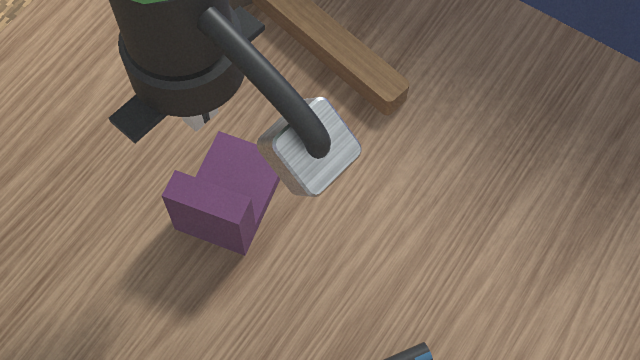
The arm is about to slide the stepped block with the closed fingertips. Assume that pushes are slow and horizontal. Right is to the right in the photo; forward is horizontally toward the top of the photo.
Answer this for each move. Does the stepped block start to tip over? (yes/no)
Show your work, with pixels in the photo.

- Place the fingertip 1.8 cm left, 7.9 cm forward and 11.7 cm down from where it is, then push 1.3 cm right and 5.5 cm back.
Center of mass: [221, 200]
Path: [201, 101] to [214, 162]
The push is 0.8 cm up, and the edge of the base is 3.4 cm past the center of mass.
Tipping takes table friction over about 4.2, and most tables have less.
Answer: no
